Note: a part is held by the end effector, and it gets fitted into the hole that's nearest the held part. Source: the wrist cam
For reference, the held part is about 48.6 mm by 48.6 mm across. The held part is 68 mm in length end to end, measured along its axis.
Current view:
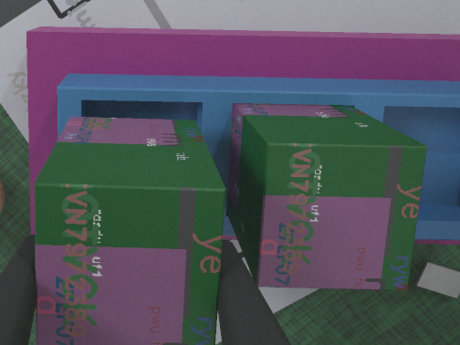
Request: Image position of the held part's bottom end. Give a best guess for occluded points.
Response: x=131, y=176

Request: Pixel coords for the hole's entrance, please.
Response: x=140, y=159

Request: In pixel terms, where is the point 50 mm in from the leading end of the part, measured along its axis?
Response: x=128, y=239

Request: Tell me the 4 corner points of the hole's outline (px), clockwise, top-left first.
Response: x=81, y=99, x=202, y=102, x=197, y=215, x=81, y=213

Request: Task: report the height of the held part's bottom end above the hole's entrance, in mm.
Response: 10.3 mm

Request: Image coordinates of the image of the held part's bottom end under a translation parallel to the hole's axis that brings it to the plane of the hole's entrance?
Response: x=131, y=167

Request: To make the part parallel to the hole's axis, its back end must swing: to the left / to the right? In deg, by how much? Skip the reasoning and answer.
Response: 0.0 degrees

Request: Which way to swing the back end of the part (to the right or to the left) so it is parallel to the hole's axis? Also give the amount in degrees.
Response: 0.0 degrees

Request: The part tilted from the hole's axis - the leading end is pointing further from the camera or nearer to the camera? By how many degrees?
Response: 0.0 degrees

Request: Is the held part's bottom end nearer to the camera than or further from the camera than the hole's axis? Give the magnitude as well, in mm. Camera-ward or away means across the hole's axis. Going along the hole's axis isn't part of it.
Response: further, 3.9 mm

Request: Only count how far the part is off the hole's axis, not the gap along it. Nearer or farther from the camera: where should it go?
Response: nearer

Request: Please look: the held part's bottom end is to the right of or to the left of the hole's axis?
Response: left

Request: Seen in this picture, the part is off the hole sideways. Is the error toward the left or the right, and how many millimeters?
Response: Toward the left, 3.9 mm
